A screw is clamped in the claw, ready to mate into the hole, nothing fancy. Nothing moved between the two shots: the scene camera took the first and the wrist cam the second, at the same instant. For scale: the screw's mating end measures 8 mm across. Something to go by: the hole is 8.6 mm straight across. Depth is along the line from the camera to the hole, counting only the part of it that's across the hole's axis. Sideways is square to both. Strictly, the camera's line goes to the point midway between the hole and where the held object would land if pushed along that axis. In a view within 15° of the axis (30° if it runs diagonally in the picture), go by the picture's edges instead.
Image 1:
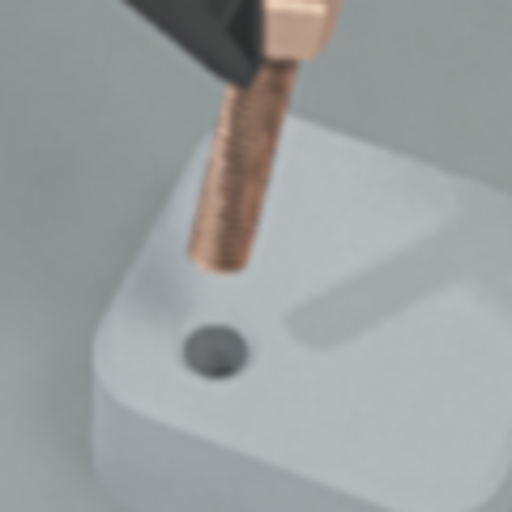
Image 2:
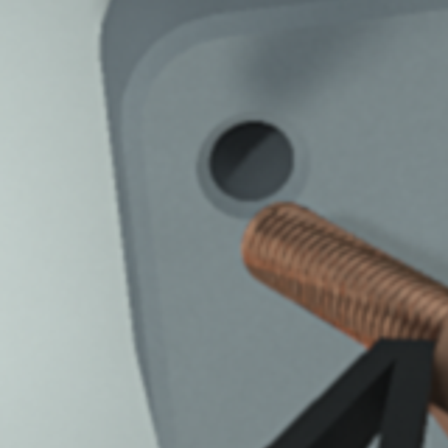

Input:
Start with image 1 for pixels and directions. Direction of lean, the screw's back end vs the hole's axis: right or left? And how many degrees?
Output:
8° right
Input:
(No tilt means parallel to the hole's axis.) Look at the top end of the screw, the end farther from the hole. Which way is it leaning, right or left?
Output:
Right
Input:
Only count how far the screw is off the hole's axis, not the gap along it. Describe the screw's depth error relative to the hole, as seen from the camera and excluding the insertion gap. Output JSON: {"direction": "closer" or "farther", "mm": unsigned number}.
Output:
{"direction": "closer", "mm": 0.7}
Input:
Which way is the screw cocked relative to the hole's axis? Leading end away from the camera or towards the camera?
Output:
towards
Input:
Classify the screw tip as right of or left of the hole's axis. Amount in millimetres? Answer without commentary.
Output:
0.6 mm left
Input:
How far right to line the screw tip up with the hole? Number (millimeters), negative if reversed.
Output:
0.6
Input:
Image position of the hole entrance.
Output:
[216, 345]
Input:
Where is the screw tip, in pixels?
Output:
[217, 258]
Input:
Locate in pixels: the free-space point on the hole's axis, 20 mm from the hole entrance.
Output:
[222, 253]
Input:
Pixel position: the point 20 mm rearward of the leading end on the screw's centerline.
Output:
[251, 120]
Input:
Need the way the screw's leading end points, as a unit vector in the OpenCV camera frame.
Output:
[-0.22, 0.82, 0.53]
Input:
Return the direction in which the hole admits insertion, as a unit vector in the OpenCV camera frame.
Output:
[-0.07, 0.59, 0.80]
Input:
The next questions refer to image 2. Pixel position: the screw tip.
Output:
[276, 241]
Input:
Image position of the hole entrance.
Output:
[253, 166]
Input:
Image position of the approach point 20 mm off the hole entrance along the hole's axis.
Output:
[286, 242]
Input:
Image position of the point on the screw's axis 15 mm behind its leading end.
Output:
[368, 295]
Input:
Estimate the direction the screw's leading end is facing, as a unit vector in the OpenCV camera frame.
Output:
[-0.55, -0.31, 0.78]
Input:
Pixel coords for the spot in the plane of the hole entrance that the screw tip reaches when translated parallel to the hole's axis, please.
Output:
[244, 164]
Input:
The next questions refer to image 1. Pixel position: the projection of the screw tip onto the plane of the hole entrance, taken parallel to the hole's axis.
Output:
[211, 349]
